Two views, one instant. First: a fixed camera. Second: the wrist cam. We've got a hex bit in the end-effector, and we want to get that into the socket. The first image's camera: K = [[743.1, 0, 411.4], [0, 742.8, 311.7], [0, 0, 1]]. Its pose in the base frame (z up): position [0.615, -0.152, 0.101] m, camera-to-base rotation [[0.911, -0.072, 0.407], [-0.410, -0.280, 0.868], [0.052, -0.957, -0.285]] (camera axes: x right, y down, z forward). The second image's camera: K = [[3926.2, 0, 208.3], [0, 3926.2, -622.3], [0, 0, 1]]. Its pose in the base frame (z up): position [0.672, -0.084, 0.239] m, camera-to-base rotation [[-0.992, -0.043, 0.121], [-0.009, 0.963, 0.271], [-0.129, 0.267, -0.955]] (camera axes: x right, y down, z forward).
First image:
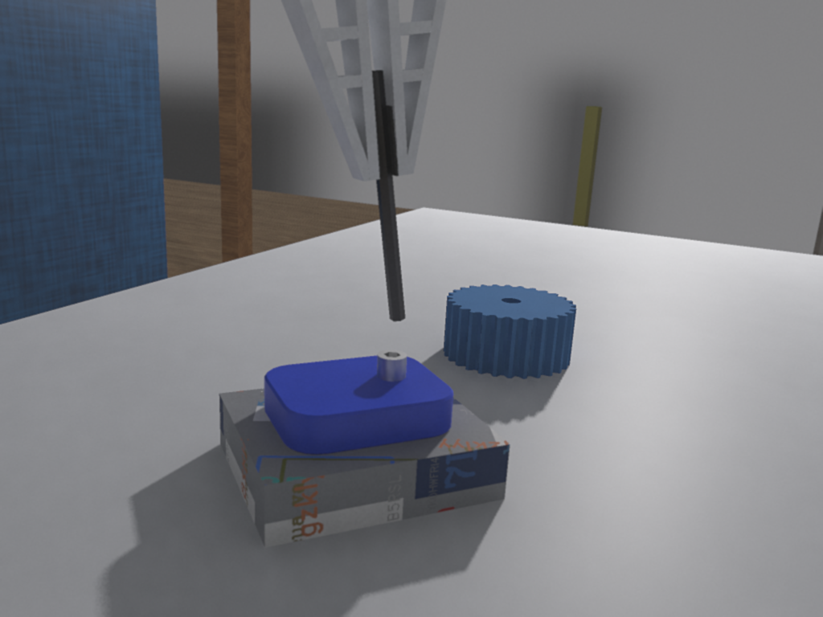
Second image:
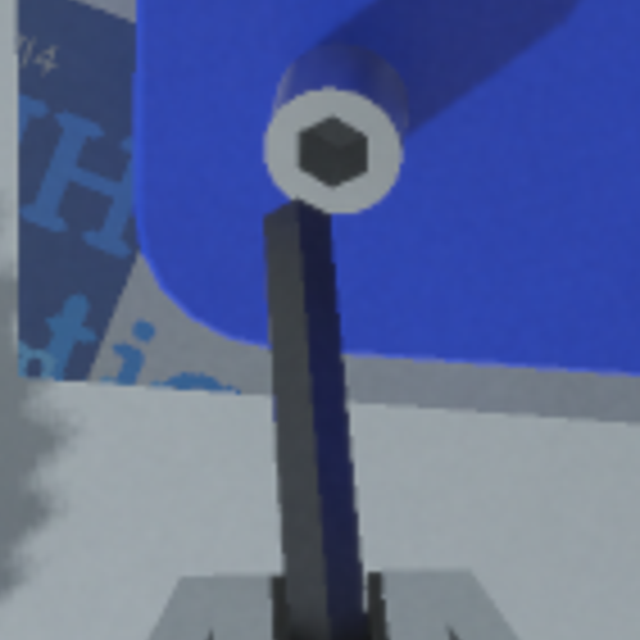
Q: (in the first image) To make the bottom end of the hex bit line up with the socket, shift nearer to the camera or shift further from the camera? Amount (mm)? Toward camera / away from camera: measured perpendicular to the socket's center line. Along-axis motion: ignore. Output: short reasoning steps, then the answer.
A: The first image: tip at [397, 319], socket at [392, 354]
The second image: tip at [296, 230], socket at [332, 152]
Let g be the gap along the axis, d the offset away from the first image's camera, and s the offset to the right in the first image
s ≈ 1.0 mm
In the first image it looks 9.5 mm out along the axis: 0.94 g + 0.34 d = 9.5
In the second image it looks 4.6 mm out along the axis: 0.46 g + 0.86 d - 0.21 s = 4.6
Solving: g = 10.0 mm, d = 0.2 mm
Answer: Nearer, 0.2 mm
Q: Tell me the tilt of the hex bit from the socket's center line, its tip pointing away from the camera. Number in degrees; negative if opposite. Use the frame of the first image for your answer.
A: 3
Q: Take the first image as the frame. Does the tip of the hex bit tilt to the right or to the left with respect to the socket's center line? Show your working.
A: Tip at [397, 319]
50 mm back along its center line: [379, 128]
If it were straight, that would be at [406, 127]
The difference has a component of 27.1 px to the left
At about 4.06 px/mm, that's 27.1 / 4.06 = 6.7 mm
Its rear end leans asin(6.7 / 50) = 8° that way, so its tip points to the right
Answer: Right
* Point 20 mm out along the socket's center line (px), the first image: [395, 283]
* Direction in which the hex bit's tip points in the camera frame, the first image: [0.08, 0.94, 0.33]
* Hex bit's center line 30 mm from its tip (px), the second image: [319, 531]
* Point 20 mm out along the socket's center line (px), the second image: [295, 323]
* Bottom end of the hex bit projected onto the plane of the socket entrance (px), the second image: [315, 148]
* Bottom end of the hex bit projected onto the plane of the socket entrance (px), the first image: [395, 354]
